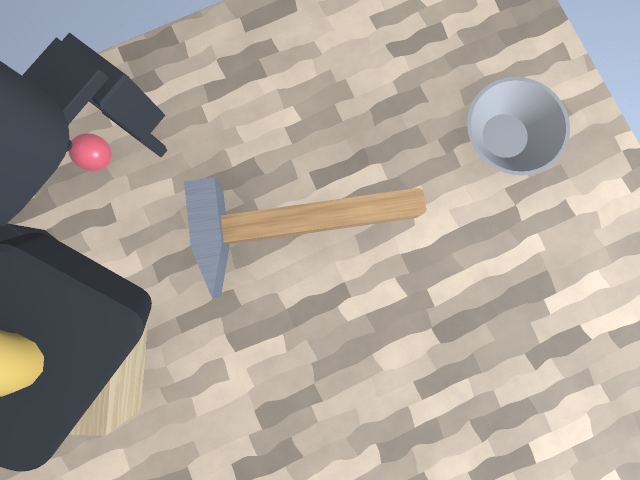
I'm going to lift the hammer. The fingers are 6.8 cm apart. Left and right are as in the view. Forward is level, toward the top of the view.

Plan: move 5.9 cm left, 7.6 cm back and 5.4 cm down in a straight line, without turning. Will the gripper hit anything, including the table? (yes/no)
no
